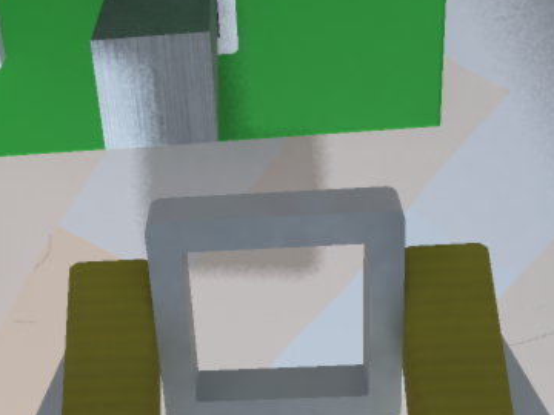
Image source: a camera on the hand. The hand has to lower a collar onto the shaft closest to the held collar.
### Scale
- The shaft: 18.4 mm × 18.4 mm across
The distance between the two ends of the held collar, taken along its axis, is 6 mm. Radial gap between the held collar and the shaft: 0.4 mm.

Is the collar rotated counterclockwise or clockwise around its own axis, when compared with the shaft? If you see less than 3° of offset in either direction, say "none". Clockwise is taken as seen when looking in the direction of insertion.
none
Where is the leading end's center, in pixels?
[277, 297]
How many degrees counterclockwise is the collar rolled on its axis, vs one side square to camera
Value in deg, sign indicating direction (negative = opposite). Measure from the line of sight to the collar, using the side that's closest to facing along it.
0
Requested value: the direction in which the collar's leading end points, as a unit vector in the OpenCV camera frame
[0.05, -0.50, 0.87]
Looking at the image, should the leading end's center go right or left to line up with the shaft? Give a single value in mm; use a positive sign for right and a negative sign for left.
-16.5
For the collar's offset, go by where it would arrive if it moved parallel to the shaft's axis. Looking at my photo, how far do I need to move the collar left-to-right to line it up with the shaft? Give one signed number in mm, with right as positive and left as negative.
-16.5 mm
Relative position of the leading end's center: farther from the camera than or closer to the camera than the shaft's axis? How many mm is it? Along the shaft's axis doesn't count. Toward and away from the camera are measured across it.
2.1 mm farther
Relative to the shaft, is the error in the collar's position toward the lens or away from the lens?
Away from the lens
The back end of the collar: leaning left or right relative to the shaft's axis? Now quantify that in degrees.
2° left
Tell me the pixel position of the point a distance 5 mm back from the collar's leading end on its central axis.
[278, 321]
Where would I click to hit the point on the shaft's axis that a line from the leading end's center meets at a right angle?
[130, 278]
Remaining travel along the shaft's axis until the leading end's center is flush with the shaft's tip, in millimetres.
56.1 mm
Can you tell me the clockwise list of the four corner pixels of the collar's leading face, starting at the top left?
[148, 197], [398, 184], [394, 388], [170, 396]
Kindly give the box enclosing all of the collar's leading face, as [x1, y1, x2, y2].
[148, 184, 398, 396]
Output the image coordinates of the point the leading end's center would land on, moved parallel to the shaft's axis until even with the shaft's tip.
[259, 107]
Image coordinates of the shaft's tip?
[155, 92]
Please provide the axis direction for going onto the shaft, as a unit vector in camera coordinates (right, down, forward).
[0.02, -0.52, 0.85]
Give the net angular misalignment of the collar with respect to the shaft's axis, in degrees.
2
